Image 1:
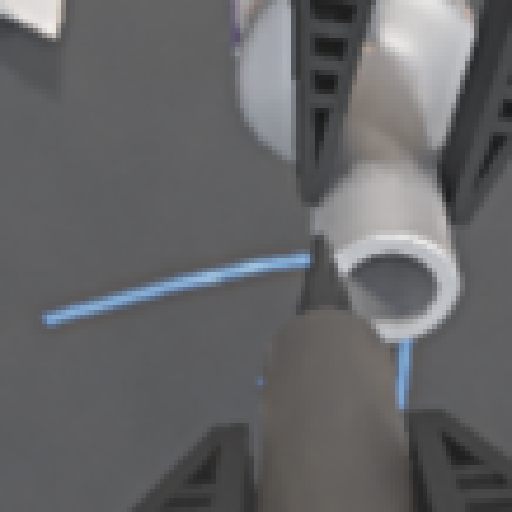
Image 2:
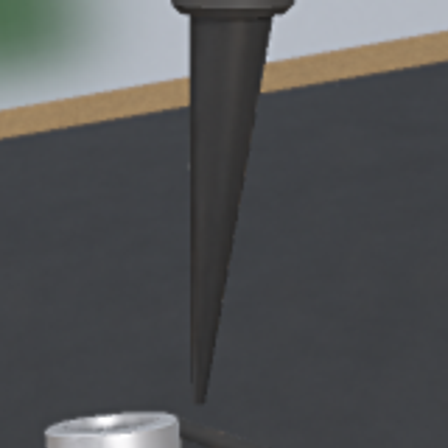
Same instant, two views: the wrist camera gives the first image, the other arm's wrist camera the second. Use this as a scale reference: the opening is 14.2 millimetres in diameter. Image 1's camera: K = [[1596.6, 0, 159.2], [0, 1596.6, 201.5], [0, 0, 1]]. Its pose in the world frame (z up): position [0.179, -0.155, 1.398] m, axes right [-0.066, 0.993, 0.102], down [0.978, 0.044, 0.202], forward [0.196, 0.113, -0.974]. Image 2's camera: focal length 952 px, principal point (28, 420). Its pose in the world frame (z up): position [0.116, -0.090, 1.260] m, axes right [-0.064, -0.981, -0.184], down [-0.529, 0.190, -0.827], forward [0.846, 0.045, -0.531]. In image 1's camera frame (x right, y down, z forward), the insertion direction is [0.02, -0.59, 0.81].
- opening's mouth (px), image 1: (388, 290)
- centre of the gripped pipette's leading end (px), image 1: (321, 239)
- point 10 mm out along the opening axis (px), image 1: (395, 337)
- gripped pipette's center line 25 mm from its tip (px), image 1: (324, 296)
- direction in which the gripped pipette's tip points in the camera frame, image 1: [0.08, -0.25, 0.96]
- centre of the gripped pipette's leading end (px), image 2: (198, 401)
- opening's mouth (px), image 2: (111, 422)
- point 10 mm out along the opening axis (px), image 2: (104, 355)
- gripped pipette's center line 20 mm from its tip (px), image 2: (210, 261)
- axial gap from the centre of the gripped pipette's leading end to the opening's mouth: 3.1 mm
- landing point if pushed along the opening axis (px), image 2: (200, 424)
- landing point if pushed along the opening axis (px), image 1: (320, 225)
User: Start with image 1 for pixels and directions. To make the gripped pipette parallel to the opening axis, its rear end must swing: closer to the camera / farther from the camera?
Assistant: farther
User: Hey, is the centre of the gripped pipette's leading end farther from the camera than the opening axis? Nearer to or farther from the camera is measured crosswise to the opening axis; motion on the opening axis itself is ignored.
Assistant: no
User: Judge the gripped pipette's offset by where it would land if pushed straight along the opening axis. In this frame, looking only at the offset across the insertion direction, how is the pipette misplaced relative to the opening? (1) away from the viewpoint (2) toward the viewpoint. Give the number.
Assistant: 2
